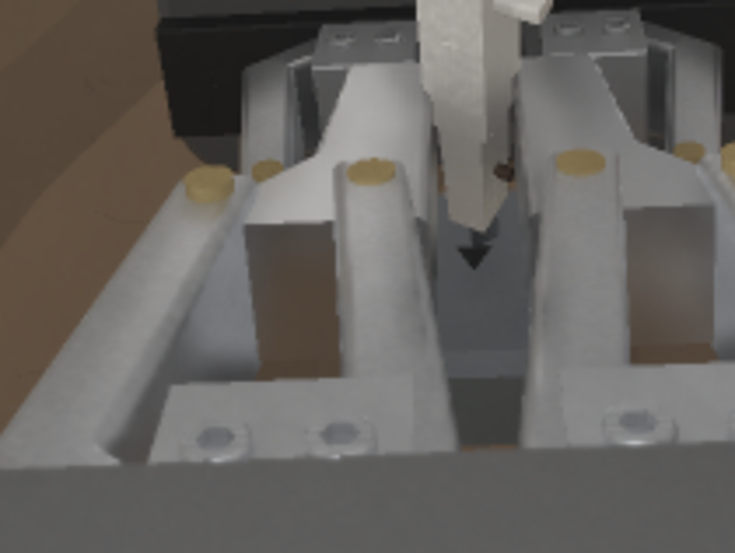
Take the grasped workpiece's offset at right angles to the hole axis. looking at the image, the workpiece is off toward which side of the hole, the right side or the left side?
the right side
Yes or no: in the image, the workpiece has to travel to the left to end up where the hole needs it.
Yes
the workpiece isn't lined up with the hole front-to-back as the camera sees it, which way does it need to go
forward, toward the camera
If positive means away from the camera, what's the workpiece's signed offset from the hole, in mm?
+2 mm
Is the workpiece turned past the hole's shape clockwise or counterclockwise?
clockwise
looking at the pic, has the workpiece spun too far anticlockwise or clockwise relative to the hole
clockwise
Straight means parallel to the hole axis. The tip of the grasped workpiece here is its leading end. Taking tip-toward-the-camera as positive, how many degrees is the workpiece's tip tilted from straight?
-3.2 degrees
